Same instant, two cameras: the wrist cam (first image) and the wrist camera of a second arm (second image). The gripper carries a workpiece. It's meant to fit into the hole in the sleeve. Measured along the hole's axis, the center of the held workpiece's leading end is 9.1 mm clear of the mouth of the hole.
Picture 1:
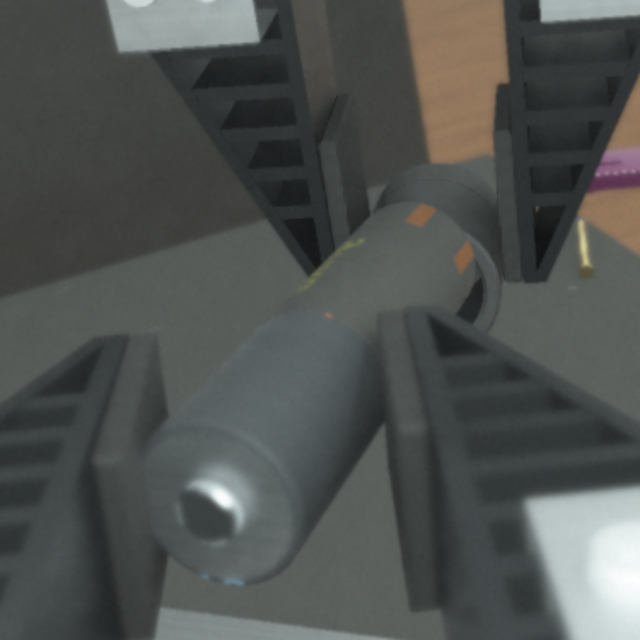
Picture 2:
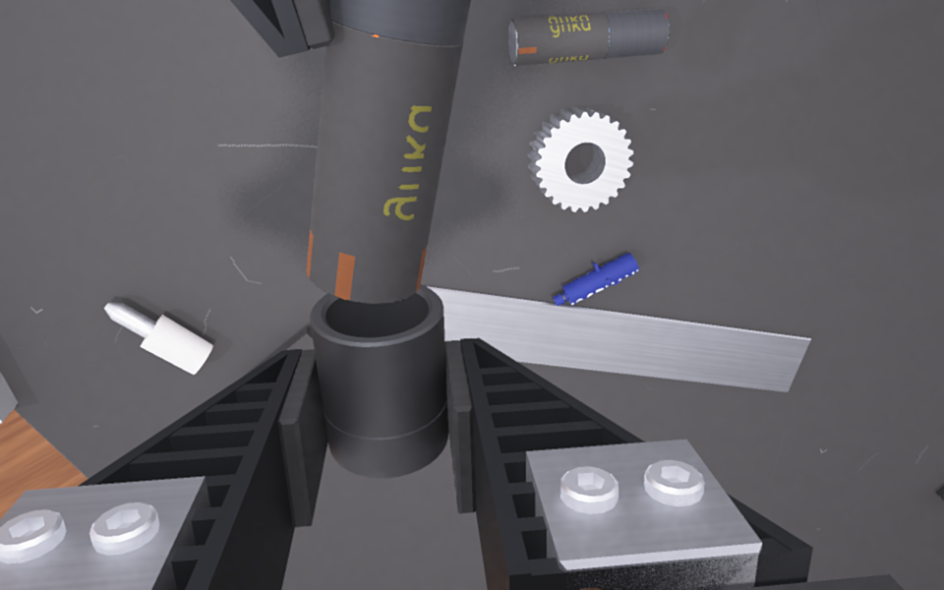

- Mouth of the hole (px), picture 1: (423, 293)
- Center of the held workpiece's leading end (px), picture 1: (415, 260)
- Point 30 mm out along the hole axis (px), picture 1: (393, 414)
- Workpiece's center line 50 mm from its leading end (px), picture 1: (213, 507)
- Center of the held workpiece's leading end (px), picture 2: (364, 277)
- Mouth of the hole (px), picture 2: (377, 307)
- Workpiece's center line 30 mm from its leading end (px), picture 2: (397, 27)
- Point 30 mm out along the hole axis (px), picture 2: (356, 94)
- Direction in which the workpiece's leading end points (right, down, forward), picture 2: [-0.19, 0.87, 0.46]
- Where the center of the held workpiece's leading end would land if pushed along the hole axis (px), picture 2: (370, 337)
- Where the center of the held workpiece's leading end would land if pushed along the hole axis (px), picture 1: (423, 232)
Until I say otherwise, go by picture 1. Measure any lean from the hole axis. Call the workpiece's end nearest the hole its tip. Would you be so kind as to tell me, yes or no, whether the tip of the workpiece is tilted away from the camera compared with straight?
No
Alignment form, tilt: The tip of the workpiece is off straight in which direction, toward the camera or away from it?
The tip is off straight by 4° toward the camera.
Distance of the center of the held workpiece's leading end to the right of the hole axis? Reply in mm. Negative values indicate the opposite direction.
-1.9
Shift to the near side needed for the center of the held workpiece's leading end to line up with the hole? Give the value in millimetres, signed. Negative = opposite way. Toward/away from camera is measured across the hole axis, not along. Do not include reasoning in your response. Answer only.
-7.7
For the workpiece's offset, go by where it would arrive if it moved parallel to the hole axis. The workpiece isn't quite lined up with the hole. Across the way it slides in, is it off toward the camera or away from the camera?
toward
